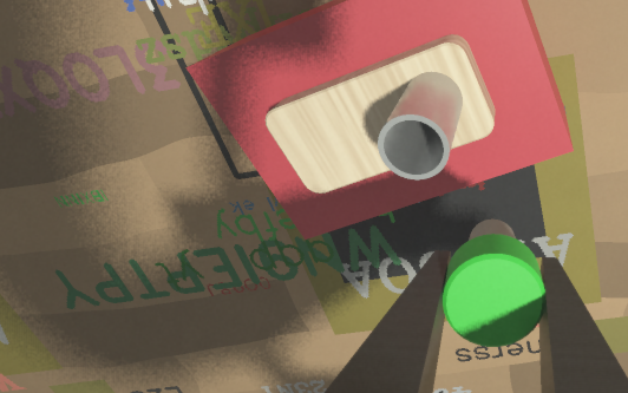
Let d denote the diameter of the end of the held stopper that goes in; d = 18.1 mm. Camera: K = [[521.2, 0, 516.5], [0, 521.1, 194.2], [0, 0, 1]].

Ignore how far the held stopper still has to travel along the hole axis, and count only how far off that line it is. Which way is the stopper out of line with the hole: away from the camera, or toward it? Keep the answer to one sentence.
It is out of line away from the camera.

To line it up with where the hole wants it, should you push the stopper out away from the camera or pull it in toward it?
Pull in

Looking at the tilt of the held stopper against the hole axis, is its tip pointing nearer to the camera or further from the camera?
further

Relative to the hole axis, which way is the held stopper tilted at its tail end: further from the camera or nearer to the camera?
nearer
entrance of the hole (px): (413, 148)
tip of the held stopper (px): (492, 240)
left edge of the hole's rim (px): (383, 141)
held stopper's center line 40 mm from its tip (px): (494, 298)
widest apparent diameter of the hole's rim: 61 px
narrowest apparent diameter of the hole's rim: 53 px
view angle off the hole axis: 27°
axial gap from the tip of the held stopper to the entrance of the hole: 10.5 mm
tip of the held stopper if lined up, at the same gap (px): (407, 163)
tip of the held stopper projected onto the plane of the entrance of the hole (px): (493, 223)
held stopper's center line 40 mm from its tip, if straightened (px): (485, 330)
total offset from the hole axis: 37.0 mm
